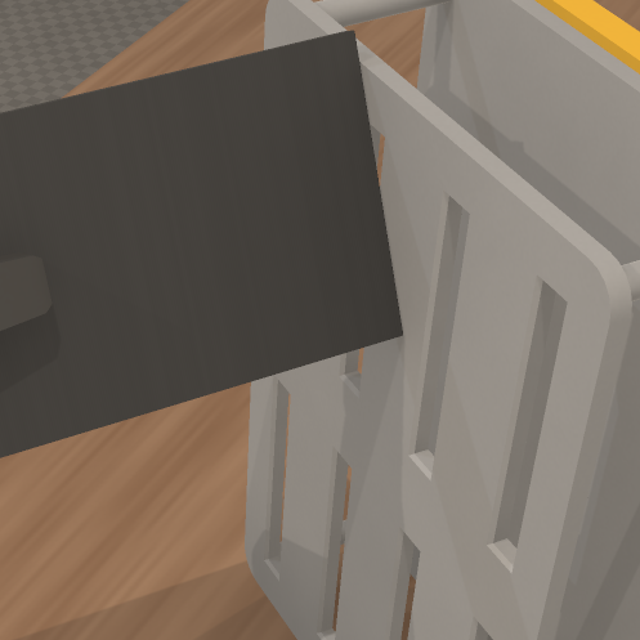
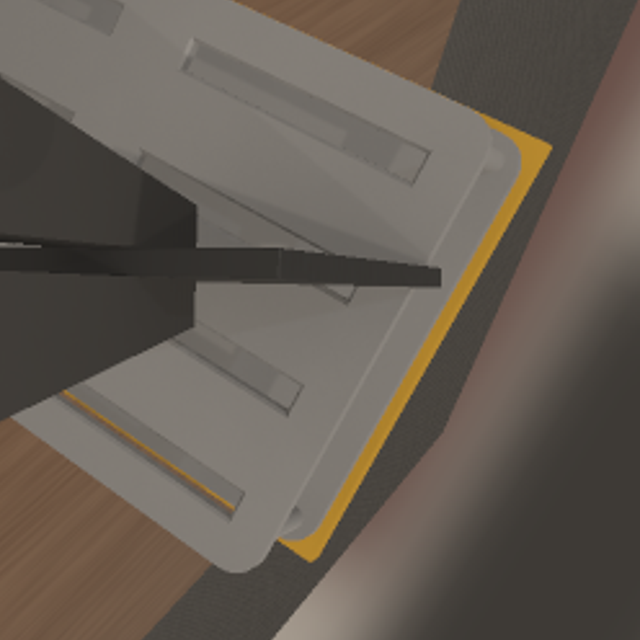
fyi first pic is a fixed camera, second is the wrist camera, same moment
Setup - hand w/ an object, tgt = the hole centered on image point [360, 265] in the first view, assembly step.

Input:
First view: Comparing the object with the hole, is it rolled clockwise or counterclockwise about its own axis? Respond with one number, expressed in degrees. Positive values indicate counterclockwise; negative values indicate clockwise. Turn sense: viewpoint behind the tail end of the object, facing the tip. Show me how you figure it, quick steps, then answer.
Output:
Across its tip, its midline runs from [349, 30] to [398, 334]
Matched to the hole, that would run from [388, 45] to [363, 310]
So it's rolled about 27° counterclockwise
Answer: 27
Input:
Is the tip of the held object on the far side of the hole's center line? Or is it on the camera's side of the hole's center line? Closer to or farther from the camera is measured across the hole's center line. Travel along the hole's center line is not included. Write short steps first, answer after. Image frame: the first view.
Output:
The first view: tip at [375, 186], hole at [360, 265]
The second view: tip at [306, 275], hole at [238, 222]
Let g be the gap along the axis, d the offset away from the first view's camera, and s the offset downward in the first view
s ≈ -11.6 mm
In the first view it looks -5.4 mm out along the axis: 0.89 g + 0.45 d + 0.01 s = -5.4
In the second view it looks 7.5 mm across the axis (down is positive): -0.94 d + 0.33 s = 7.5
Solving: g = 0.2 mm, d = -12.1 mm
Answer: Camera's side
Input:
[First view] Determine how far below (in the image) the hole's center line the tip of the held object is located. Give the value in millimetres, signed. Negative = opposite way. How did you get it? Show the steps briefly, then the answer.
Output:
Tip at [375, 186], hole at [360, 265]
Gap along the axis ≈ 0.2 mm
Pushed straight in, it lands at [375, 186]
Its miss has a component of 72.2 px up in the image
Scale that way ≈ 6.22 px/mm
Offset = 72.2 / 6.22 = 11.6 mm
Answer: -11.6
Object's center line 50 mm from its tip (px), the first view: [83, 265]
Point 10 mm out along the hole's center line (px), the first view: [307, 281]
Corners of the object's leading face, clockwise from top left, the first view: [344, 31], [355, 29], [404, 335], [393, 332]
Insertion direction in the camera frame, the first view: [0.91, -0.29, 0.29]
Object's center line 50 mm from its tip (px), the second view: [193, 267]
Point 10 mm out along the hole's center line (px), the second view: [217, 219]
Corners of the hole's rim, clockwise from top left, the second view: [140, 151], [361, 273], [346, 300], [127, 177]
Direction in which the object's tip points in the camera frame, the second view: [0.49, 0.00, 0.87]
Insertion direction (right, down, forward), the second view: [0.49, 0.00, 0.87]
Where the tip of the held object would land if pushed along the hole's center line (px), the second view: [306, 275]
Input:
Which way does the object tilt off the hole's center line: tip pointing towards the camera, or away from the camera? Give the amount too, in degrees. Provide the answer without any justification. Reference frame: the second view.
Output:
0 degrees
